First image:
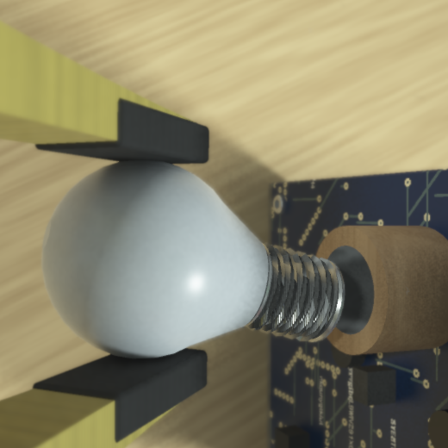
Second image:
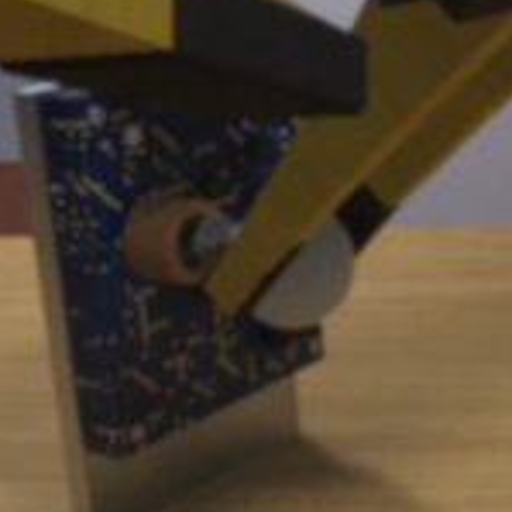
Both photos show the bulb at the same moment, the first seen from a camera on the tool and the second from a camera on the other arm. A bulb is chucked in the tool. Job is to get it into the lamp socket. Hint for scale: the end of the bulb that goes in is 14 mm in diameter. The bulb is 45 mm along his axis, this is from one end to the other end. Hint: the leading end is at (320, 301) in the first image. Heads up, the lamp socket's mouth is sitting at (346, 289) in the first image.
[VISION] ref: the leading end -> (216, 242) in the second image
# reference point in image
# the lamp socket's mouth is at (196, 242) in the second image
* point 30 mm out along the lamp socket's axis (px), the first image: (175, 296)
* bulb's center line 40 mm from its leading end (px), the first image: (83, 243)
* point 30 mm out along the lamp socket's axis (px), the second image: (290, 254)
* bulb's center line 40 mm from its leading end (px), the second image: (315, 271)
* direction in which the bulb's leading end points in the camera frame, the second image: [-0.60, -0.17, 0.78]
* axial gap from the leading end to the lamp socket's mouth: 0.0049 m
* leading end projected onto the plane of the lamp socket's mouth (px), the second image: (201, 240)
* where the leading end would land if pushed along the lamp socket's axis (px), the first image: (346, 299)
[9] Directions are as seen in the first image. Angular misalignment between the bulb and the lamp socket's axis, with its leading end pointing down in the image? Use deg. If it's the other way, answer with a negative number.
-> 14
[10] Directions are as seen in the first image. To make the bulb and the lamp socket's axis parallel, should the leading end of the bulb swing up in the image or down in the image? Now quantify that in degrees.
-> up, 14°
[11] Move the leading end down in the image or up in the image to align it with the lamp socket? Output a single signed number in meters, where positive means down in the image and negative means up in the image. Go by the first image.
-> -0.0017
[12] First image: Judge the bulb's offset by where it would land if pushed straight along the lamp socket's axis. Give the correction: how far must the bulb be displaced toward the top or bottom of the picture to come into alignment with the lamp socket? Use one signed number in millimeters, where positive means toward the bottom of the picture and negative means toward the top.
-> -1.7 mm
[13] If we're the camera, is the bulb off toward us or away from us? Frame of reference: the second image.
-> away from us
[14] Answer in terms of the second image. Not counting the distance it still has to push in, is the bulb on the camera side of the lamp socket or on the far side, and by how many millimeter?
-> On the far side, 1.6 mm.
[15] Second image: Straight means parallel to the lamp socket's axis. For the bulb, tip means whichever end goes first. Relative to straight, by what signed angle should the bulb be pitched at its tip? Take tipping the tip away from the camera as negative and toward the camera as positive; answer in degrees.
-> +13°
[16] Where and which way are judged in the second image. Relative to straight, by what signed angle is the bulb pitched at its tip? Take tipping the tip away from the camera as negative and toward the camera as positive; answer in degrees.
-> -13°
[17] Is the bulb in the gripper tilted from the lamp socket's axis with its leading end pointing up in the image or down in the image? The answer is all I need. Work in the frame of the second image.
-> up
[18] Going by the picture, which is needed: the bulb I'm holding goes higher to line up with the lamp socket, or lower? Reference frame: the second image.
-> lower
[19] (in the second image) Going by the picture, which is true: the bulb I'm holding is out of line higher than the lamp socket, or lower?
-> higher
